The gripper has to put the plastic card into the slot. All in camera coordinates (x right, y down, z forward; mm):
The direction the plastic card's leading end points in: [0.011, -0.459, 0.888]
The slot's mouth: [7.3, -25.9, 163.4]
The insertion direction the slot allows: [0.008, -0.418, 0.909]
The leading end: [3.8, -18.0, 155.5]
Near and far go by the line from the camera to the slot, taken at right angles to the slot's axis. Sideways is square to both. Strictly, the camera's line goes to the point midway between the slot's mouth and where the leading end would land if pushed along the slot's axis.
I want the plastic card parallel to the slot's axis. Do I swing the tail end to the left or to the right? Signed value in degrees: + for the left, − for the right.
-0.4

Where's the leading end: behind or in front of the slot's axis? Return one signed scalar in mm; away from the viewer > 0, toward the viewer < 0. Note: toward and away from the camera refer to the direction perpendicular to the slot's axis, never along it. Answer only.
4

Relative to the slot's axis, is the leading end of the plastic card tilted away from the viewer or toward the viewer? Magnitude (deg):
toward, 2.6°

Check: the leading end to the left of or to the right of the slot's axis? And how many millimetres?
left, 4 mm
